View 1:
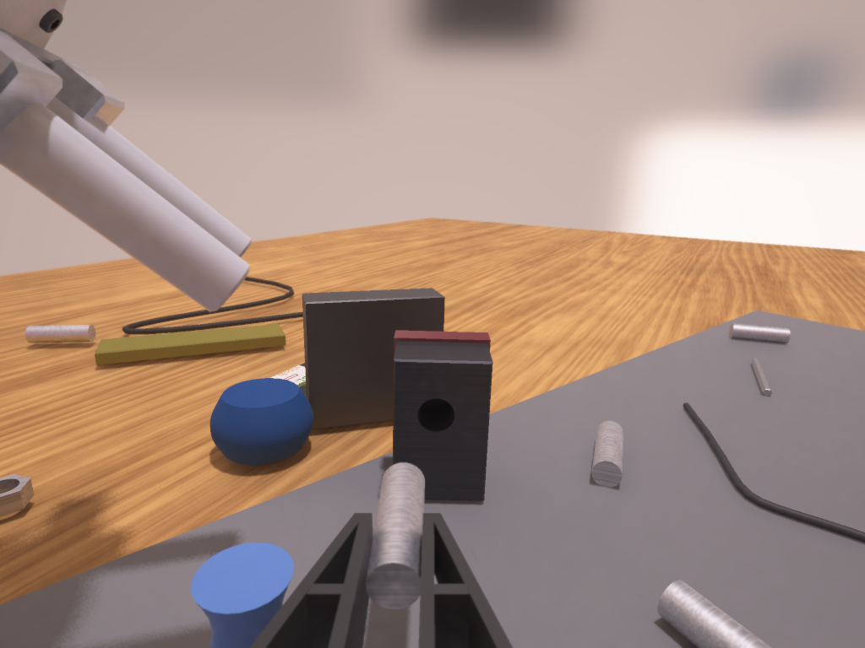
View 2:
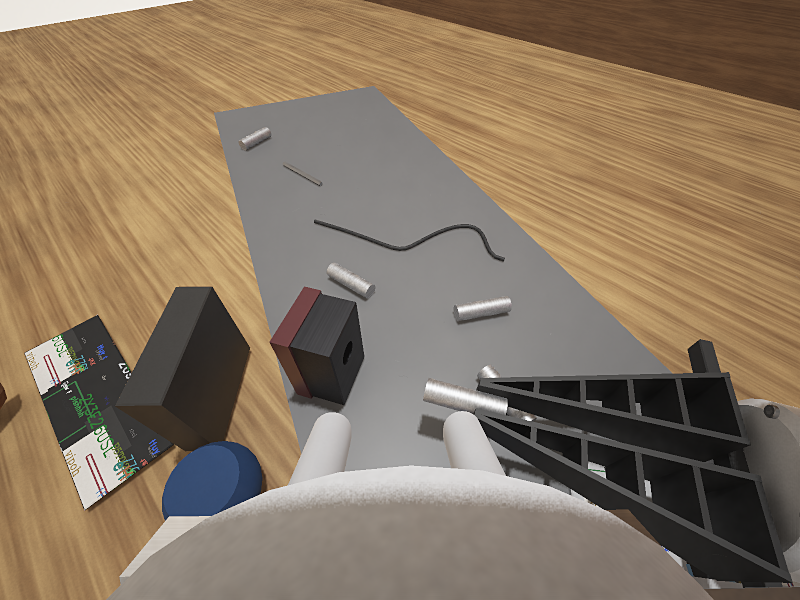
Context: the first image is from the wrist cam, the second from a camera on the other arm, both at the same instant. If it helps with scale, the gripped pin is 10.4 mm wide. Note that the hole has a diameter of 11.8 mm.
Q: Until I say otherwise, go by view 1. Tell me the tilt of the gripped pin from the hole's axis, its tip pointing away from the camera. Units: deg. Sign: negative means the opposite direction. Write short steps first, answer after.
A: Tip at [403, 481]
30 mm back along its center line: [395, 569]
If it were straight, that would be at [395, 569]
The difference has a component of 0.0 px closer to the camera
At about 4.34 px/mm, that's 0.0 / 4.34 = 0.0 mm
Its back end leans asin(0.0 / 30) = 0° that way
=> 0
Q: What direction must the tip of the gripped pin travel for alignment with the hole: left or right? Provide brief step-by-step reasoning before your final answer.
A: Tip at [403, 481], hole at [436, 415]
Gap along the axis ≈ 40.7 mm
Pushed straight in, it lands at [410, 409]
Its miss has a component of 26.2 px left
Scale that way ≈ 3.14 px/mm
Offset = 26.2 / 3.14 = 8.3 mm
=> right
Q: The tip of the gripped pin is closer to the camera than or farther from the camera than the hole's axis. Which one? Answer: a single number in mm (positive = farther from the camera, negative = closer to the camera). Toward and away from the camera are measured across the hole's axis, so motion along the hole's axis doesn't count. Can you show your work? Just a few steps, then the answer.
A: View 1: tip at [403, 481], hole at [436, 415]
View 2: tip at [425, 389], hole at [347, 352]
Let g be the gap along the axis, d the offset away from view 1's camera, and s the offset to the right in view 1
s ≈ -8.3 mm
In view 1 it looks 15.8 mm out along the axis: 0.44 g + 0.9 d + 0.05 s = 15.8
In view 2 it looks 37.5 mm out along the axis: 0.96 g + 0.25 d + 0.13 s = 37.5
Solving: g = 40.7 mm, d = -1.9 mm
=> -1.9
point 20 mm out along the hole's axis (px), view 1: [436, 446]
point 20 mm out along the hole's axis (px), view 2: [387, 363]
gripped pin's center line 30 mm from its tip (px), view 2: [494, 407]
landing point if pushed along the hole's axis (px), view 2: [340, 365]
